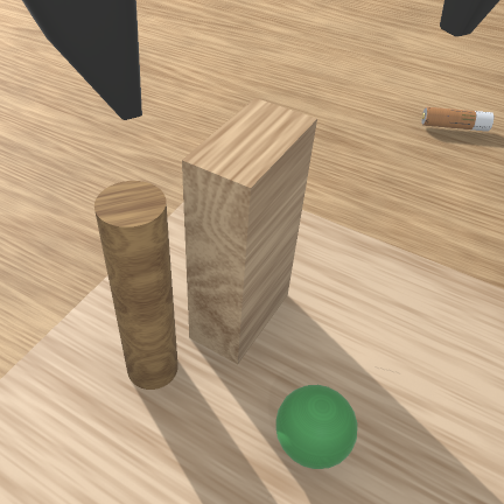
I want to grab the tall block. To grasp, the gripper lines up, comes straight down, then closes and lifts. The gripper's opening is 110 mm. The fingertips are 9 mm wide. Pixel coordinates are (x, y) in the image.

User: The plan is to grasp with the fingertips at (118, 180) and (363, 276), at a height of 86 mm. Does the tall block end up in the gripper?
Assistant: Yes
